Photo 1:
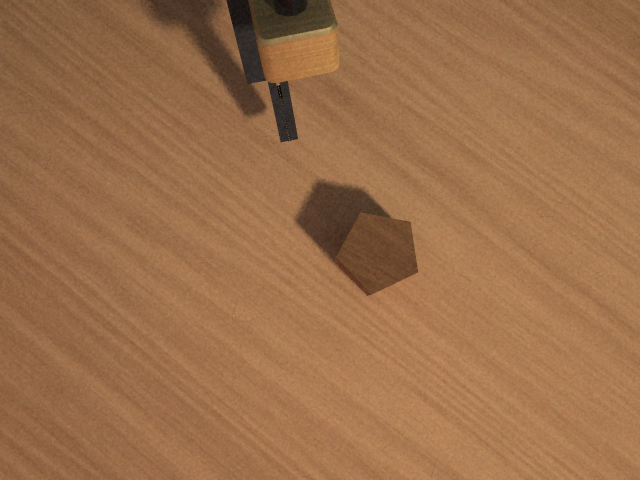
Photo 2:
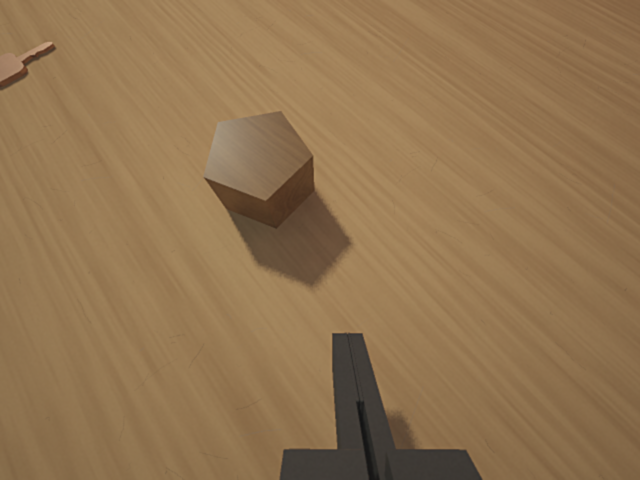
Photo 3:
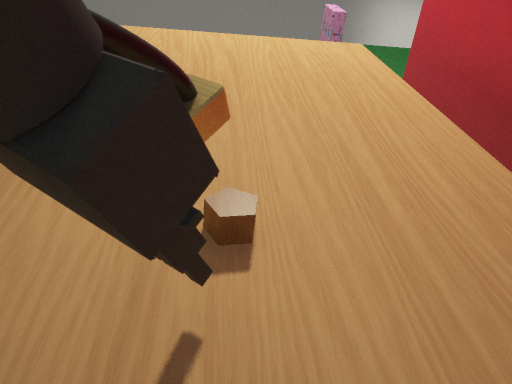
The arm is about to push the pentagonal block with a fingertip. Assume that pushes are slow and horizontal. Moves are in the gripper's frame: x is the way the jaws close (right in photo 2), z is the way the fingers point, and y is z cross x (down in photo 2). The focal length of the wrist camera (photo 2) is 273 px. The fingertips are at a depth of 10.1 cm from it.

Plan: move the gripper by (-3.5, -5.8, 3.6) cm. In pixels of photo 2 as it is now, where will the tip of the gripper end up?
(264, 188)

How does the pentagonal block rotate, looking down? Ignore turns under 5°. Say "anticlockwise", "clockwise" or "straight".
clockwise
